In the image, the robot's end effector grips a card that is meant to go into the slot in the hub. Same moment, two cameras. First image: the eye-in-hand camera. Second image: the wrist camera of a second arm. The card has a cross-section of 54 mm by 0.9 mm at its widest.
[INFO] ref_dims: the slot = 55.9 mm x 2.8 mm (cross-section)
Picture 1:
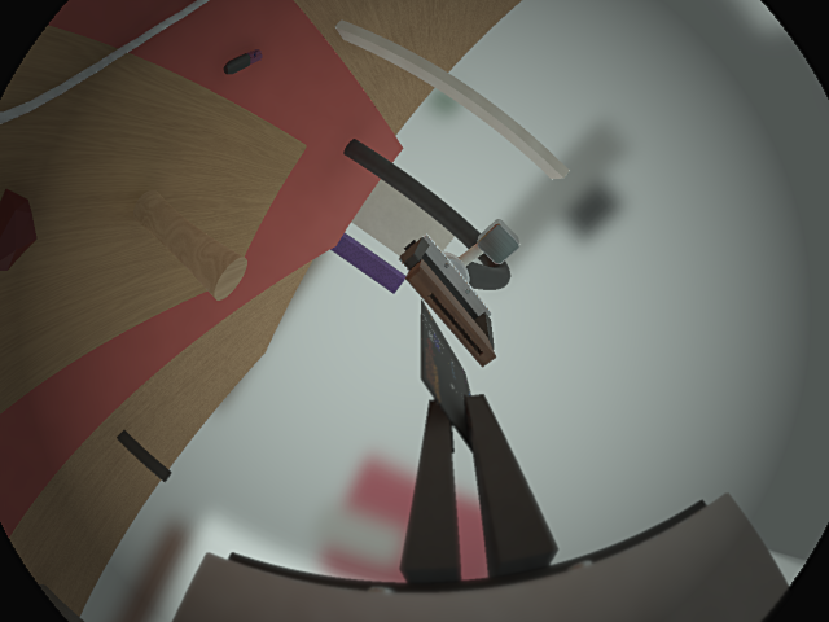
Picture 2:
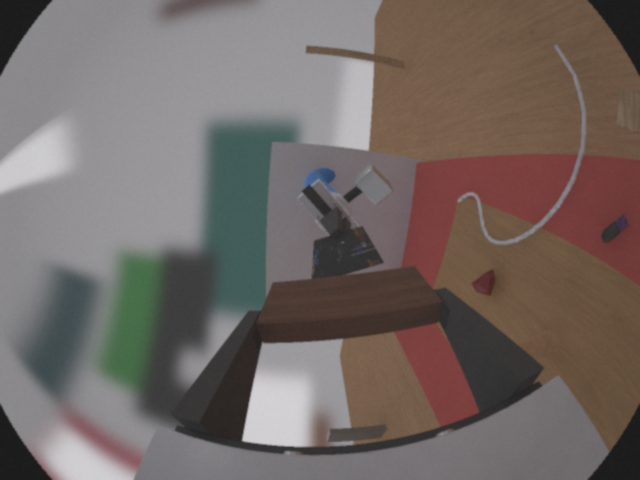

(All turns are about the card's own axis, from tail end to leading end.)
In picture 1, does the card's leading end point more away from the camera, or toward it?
away
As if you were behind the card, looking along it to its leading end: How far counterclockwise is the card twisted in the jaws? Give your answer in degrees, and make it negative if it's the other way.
23.1
